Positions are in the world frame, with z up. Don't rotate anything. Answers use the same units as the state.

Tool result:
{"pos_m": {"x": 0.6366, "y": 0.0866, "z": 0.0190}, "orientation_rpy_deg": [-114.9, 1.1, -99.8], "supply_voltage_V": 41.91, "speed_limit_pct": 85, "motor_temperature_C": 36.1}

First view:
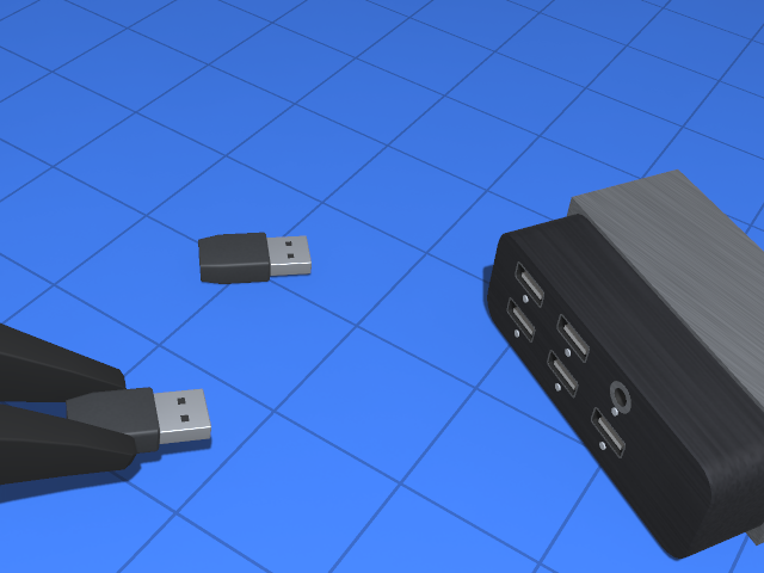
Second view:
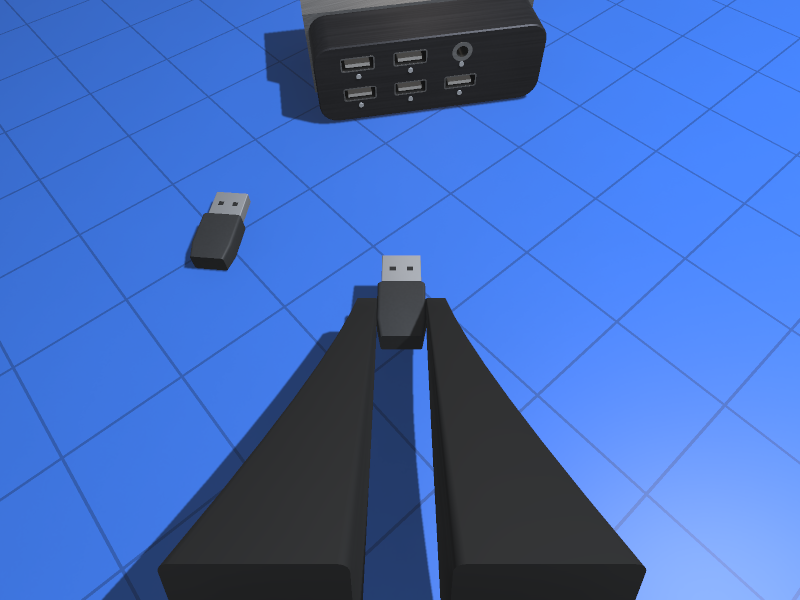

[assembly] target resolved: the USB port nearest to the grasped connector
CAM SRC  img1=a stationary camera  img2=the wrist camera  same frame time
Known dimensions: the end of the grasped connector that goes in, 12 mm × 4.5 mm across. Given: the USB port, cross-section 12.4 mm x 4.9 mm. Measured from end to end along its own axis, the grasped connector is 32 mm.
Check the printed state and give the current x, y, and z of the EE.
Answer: {"x": 0.6366, "y": 0.0866, "z": 0.0190}
